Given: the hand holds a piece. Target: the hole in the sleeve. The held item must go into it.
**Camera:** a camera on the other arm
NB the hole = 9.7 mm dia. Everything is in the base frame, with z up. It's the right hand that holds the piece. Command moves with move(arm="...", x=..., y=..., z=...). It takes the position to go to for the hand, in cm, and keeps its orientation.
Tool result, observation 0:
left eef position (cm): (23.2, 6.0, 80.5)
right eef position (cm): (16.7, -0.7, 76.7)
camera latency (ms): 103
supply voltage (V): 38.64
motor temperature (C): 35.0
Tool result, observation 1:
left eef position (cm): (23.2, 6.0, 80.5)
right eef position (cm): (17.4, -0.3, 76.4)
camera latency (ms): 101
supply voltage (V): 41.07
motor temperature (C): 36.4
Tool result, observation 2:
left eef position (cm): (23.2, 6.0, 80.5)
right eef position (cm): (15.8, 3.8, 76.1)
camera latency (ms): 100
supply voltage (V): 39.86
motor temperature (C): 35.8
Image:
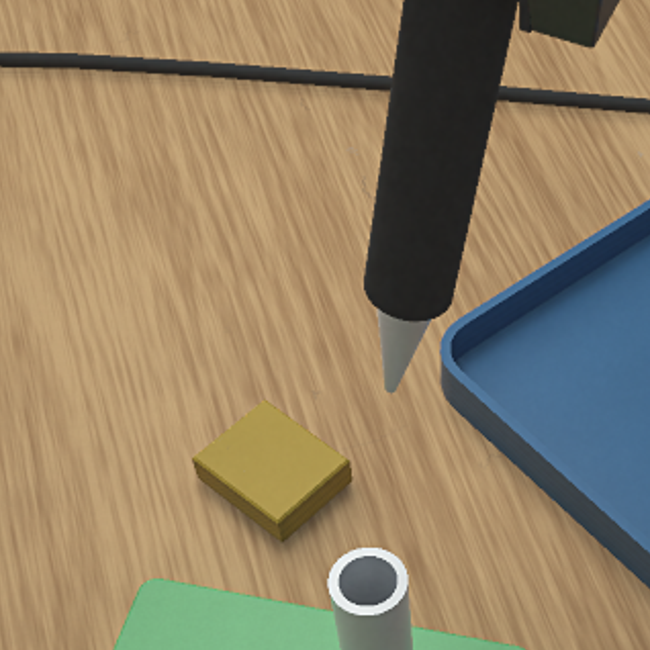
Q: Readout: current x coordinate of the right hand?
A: 15.8
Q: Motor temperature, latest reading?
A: 35.8 C
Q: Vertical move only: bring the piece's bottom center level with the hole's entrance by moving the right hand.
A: move(arm="right", x=15.8, y=3.8, z=72.8)
